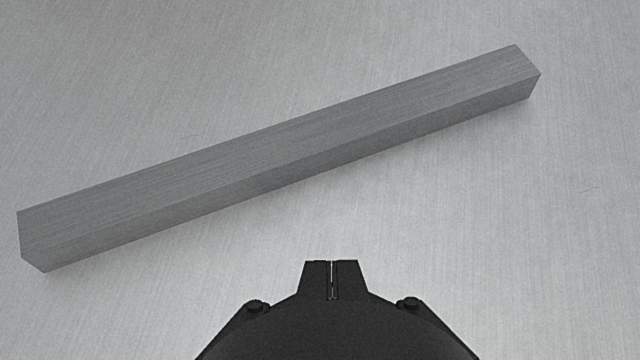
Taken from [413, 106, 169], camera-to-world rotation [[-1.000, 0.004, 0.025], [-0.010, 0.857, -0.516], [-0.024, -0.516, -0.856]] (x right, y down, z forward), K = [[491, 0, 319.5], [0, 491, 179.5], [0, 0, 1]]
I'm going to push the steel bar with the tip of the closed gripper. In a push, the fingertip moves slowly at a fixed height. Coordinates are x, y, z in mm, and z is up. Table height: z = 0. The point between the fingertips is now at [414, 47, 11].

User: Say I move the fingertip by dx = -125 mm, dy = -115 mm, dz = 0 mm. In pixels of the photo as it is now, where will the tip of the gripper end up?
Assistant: [608, 28]

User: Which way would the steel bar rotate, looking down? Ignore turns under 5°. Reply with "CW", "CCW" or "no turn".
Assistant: no turn
